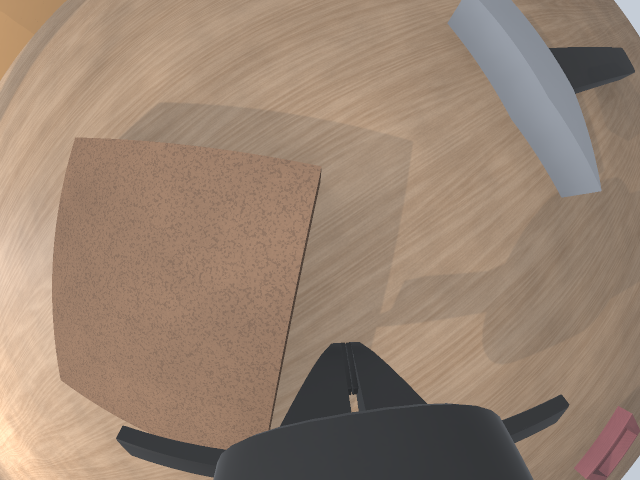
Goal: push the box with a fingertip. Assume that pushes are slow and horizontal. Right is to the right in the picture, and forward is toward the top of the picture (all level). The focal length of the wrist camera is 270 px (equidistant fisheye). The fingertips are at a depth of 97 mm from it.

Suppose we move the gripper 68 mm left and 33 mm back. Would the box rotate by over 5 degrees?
Yes

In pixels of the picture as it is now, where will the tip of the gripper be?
(189, 402)

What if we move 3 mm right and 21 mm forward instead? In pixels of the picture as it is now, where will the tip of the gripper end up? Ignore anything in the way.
(353, 293)
